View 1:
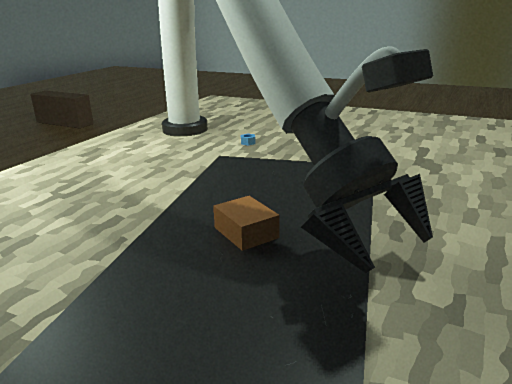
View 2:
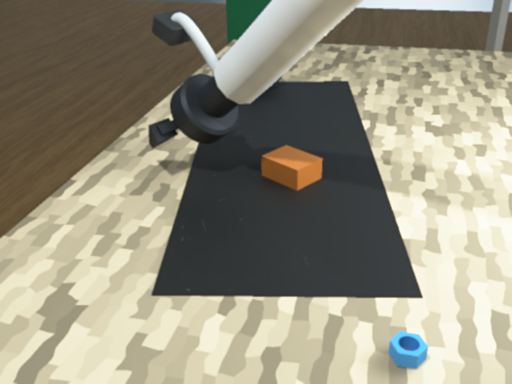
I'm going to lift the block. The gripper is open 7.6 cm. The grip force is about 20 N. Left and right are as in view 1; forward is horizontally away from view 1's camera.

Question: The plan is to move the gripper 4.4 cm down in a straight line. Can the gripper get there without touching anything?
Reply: No
